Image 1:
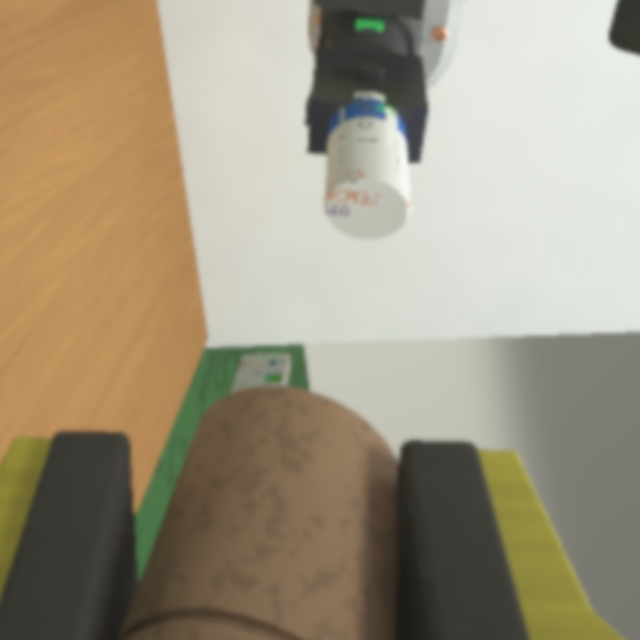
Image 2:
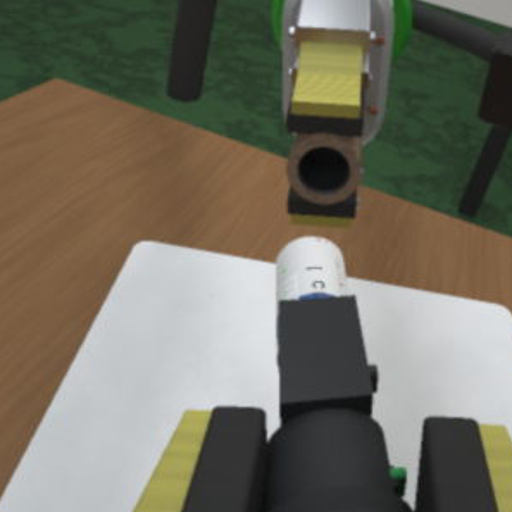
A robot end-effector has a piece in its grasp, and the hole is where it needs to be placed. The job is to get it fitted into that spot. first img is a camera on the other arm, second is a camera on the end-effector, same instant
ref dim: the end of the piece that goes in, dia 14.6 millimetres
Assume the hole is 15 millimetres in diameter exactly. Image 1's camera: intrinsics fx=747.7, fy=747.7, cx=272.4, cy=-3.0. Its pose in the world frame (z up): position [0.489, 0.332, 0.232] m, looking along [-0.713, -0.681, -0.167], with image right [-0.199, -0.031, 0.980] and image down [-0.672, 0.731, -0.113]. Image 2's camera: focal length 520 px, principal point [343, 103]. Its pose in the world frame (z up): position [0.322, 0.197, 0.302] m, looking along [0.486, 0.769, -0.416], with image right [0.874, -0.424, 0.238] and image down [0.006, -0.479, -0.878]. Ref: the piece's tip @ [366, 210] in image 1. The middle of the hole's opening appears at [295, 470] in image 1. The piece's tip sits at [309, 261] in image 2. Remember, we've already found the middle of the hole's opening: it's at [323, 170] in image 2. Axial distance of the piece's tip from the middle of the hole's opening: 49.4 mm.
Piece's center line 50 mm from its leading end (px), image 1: [365, 51]
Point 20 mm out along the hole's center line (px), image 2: [318, 203]
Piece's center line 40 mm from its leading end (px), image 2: [326, 450]
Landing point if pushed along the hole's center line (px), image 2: [324, 163]
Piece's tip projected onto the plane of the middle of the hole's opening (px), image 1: [318, 474]
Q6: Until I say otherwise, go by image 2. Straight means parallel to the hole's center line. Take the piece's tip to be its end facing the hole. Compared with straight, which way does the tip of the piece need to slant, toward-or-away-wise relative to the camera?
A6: Away from the camera
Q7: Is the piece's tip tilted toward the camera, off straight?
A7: Yes.
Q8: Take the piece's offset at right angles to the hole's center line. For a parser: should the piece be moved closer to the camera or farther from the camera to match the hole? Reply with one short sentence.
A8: It should be moved farther from the camera.
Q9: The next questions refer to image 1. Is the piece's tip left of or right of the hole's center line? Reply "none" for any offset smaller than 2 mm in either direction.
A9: Right
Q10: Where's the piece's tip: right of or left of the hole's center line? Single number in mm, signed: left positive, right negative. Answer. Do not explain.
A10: -3
